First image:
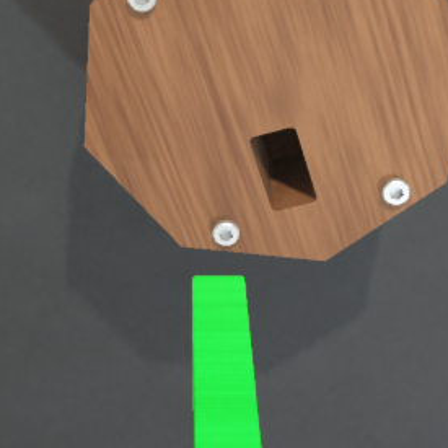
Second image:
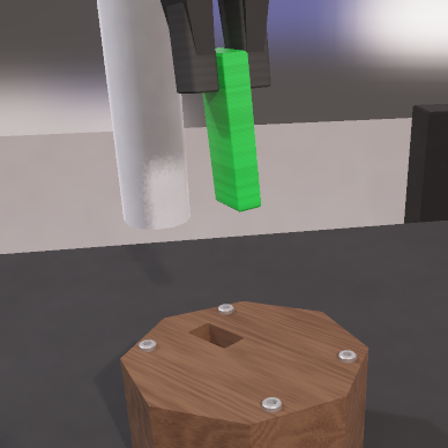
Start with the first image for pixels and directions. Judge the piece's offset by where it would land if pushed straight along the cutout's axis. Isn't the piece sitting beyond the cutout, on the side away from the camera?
Yes
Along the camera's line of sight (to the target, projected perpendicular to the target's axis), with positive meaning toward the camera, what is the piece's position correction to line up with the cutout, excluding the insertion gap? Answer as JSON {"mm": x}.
{"mm": 3}
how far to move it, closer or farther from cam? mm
closer, 3 mm
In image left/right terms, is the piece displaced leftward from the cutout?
Yes
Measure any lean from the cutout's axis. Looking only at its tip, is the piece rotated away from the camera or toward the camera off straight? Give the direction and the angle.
Toward the camera, 2°
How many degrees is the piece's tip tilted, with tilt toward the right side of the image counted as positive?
-3°
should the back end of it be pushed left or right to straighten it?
left
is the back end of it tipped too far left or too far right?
right
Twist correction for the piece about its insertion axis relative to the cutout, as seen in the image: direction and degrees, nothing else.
counterclockwise 18°
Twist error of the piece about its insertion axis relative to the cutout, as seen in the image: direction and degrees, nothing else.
clockwise 18°
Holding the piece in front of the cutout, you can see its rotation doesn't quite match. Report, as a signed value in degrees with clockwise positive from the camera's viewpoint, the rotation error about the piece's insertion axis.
+18 degrees
